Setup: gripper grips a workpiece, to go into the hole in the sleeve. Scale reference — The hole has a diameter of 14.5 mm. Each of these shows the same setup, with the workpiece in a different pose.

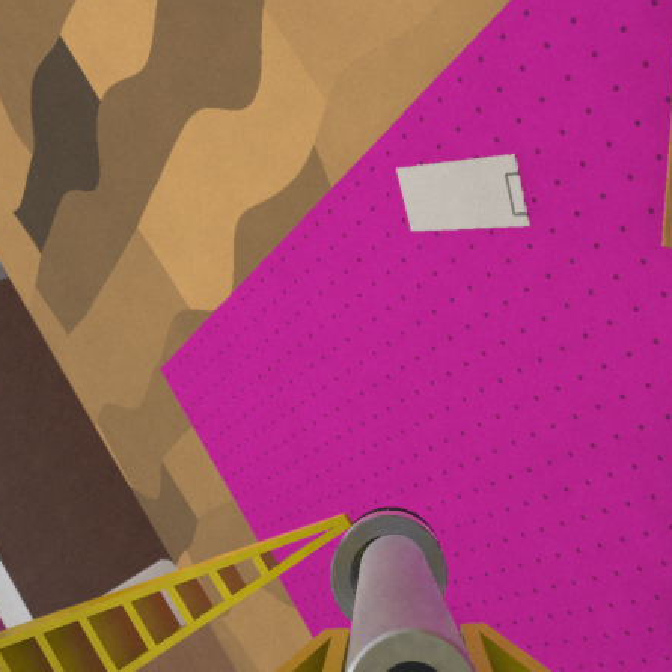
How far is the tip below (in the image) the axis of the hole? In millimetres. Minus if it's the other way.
-1

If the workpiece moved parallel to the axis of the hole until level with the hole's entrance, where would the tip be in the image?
(393, 567)

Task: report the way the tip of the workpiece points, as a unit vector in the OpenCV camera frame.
[-0.03, 0.16, 0.99]

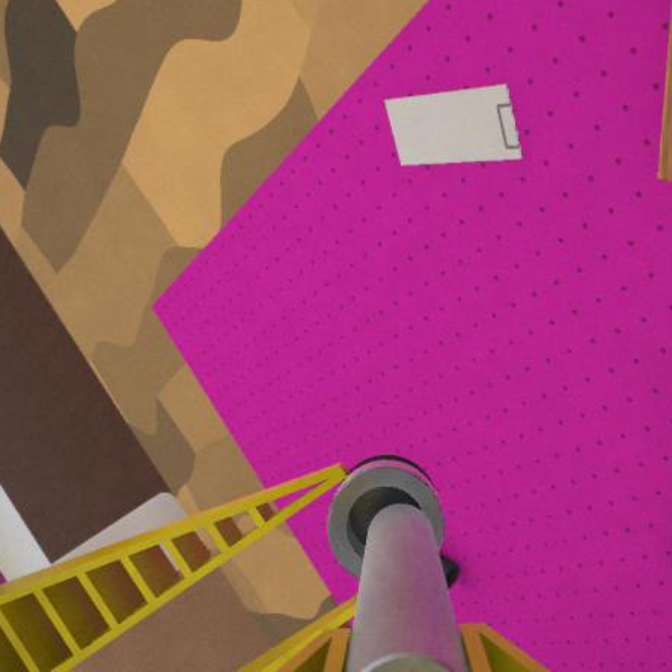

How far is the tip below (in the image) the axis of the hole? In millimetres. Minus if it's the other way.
2

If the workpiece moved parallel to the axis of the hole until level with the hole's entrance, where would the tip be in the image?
(400, 537)

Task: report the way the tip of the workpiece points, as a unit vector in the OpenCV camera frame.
[-0.01, 0.07, 1.00]

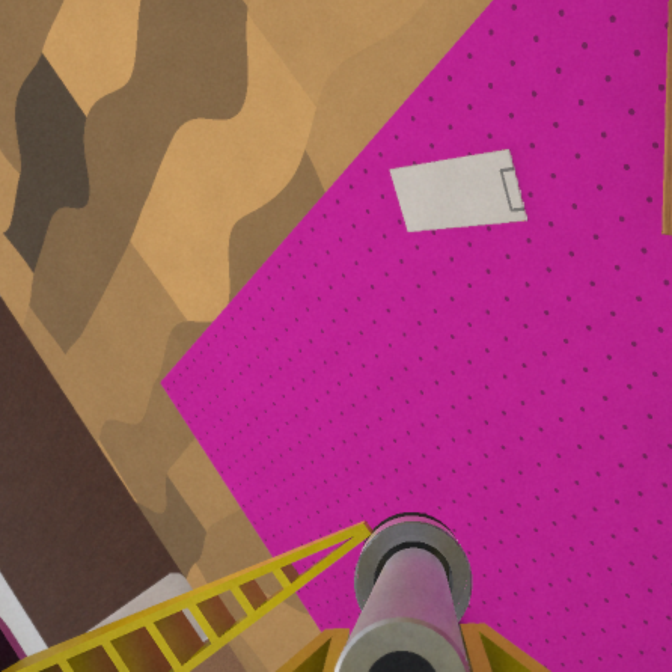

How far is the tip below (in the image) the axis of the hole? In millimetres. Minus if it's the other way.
0

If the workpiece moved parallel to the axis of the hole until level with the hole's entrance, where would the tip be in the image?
(413, 581)

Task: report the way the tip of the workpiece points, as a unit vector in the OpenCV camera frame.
[0.03, 0.19, 0.98]
